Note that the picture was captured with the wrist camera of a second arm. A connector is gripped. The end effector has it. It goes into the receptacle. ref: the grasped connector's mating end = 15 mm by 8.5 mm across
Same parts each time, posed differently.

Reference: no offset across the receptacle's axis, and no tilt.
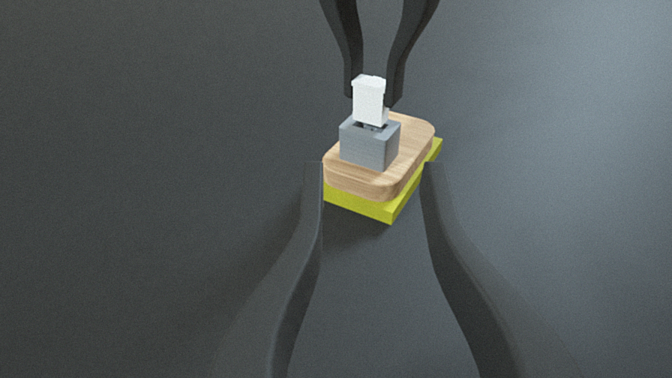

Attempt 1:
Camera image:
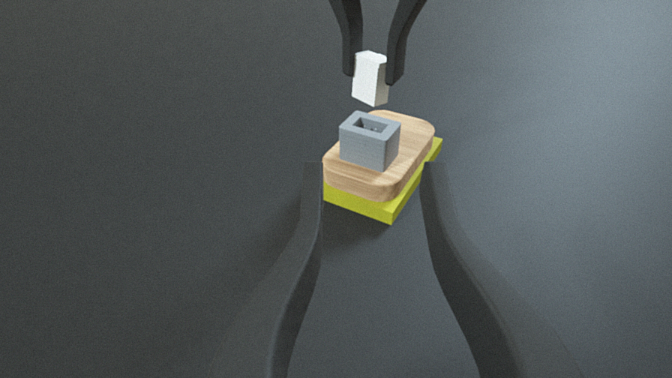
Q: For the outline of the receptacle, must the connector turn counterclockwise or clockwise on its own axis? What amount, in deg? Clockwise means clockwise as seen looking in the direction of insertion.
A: 21° counterclockwise
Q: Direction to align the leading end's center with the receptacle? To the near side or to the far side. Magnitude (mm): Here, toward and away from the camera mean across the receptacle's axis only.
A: 1.8 mm to the far side
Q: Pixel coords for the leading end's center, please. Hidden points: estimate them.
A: (369, 99)
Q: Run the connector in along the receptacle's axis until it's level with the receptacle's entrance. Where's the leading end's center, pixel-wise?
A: (368, 126)
